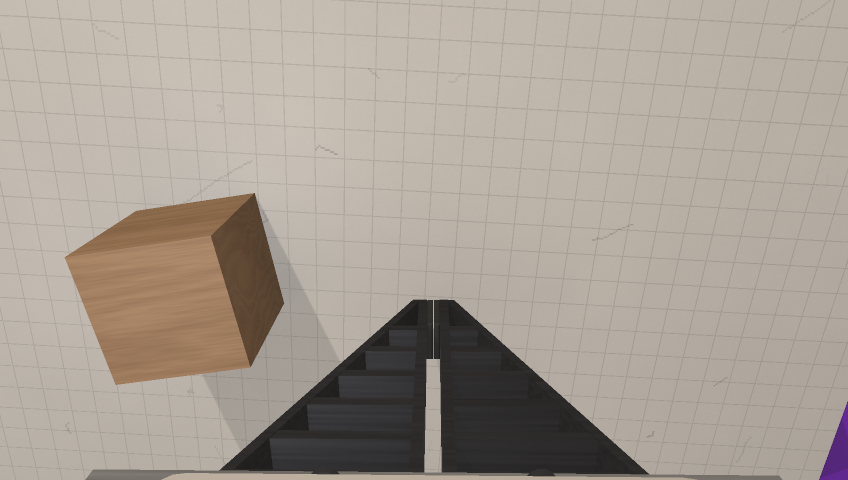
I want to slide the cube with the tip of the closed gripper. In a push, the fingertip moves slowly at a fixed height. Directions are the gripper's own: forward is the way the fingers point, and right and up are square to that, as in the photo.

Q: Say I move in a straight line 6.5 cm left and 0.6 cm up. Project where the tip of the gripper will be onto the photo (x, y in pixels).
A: (206, 295)

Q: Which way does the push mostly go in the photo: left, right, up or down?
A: left

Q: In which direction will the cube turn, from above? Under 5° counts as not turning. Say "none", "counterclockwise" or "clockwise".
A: clockwise
